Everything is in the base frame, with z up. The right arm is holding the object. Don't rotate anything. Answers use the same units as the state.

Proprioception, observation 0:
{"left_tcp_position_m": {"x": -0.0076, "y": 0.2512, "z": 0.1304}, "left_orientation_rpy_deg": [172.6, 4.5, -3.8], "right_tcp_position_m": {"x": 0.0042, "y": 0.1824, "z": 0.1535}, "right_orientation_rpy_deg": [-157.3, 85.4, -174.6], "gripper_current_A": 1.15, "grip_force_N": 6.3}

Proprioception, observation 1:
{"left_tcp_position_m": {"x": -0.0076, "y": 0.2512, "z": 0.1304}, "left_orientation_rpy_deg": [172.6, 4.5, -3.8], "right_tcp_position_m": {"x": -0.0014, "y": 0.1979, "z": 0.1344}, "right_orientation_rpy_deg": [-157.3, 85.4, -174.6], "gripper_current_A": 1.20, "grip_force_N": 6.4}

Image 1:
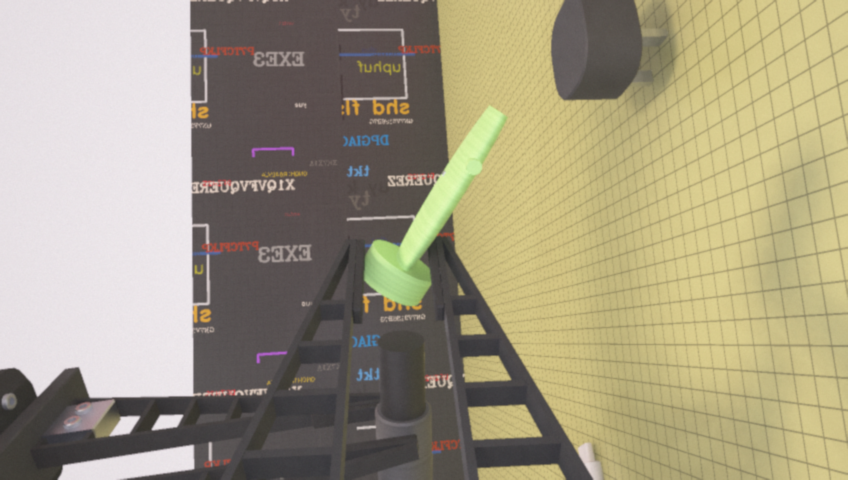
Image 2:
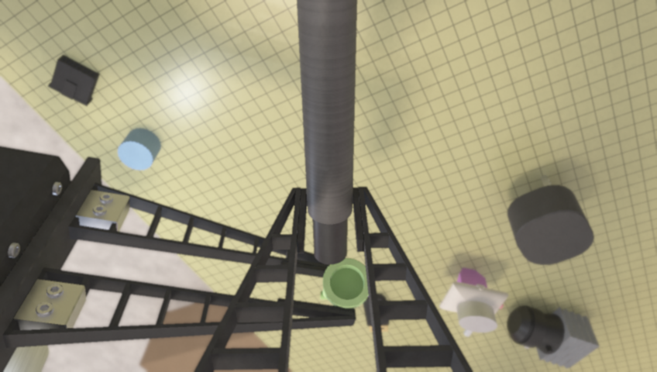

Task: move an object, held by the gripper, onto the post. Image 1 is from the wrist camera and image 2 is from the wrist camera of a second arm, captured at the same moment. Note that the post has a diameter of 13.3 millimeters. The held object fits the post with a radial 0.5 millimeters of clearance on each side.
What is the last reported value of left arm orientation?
[172.6, 4.5, -3.8]
